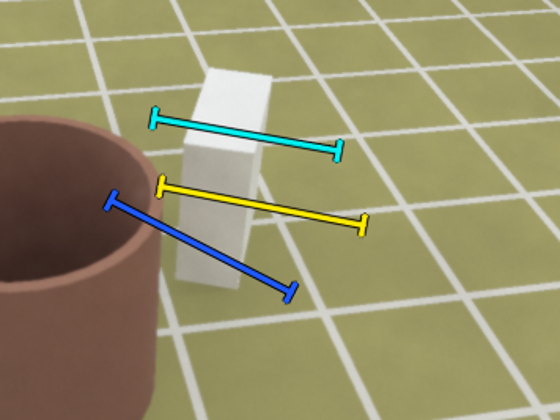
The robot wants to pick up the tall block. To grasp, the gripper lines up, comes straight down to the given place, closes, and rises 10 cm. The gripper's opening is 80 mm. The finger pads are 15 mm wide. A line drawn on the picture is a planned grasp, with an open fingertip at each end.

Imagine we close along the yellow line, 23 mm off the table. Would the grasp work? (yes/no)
yes
